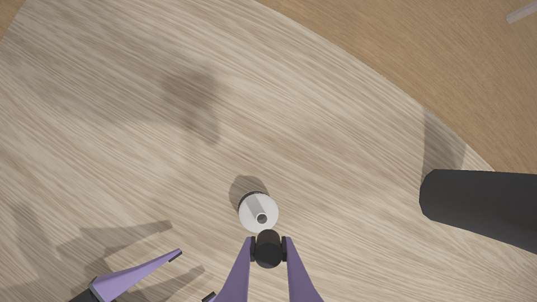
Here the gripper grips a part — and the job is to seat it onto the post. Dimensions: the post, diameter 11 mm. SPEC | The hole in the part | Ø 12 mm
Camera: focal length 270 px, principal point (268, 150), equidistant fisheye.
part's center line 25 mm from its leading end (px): (268, 253)
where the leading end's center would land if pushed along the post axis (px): (257, 219)
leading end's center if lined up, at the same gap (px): (274, 239)
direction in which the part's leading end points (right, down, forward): [0.00, 0.04, 1.00]
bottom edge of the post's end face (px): (262, 225)
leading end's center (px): (268, 240)
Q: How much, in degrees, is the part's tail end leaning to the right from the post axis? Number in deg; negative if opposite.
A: -9
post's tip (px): (262, 218)
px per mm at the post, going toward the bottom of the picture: 1.1
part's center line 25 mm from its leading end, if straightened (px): (275, 252)
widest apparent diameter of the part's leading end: 24 px
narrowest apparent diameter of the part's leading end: 22 px
